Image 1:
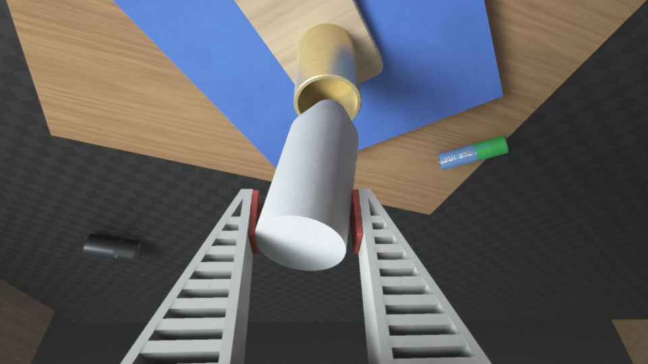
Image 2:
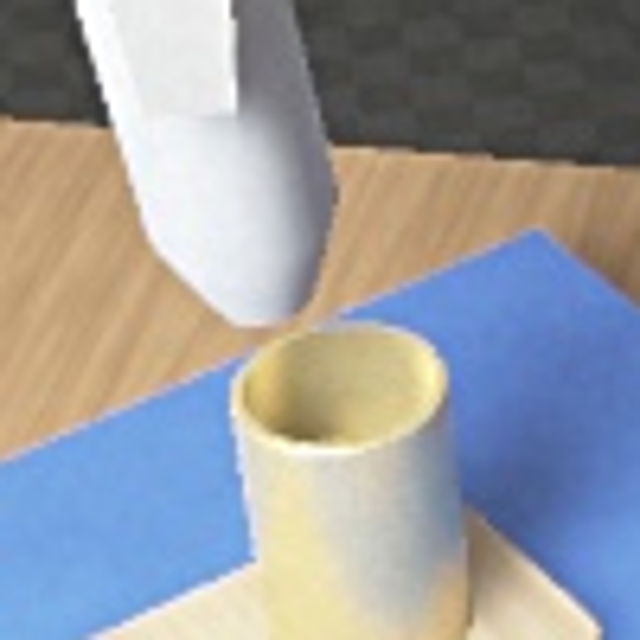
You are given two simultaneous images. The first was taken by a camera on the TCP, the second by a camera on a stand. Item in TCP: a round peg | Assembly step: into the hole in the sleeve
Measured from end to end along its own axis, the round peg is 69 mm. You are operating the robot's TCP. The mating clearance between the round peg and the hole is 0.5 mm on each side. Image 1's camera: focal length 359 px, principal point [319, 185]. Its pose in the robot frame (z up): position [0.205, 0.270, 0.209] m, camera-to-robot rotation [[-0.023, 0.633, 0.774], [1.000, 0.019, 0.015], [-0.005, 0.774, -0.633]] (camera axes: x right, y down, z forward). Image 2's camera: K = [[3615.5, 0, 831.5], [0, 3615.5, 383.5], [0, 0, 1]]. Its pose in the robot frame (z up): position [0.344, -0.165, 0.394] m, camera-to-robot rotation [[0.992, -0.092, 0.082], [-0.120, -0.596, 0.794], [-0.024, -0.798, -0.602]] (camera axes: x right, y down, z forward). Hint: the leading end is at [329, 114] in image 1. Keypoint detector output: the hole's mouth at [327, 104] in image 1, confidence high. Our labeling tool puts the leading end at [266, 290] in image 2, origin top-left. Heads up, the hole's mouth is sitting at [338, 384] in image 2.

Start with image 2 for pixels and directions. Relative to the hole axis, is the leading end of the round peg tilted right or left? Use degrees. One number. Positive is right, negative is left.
5
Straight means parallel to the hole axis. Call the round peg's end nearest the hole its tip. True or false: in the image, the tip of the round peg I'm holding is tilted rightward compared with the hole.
True
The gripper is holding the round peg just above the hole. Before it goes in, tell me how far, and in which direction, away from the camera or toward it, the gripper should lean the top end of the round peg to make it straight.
8 degrees, away from the camera
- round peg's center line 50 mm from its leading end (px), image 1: [309, 200]
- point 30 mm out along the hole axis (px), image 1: [328, 148]
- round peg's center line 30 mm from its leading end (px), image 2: [223, 139]
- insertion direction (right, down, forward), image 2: [0.02, 0.80, 0.60]
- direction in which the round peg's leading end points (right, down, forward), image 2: [0.09, 0.69, 0.72]
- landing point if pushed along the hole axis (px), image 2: [280, 388]
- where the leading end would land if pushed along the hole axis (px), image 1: [328, 89]
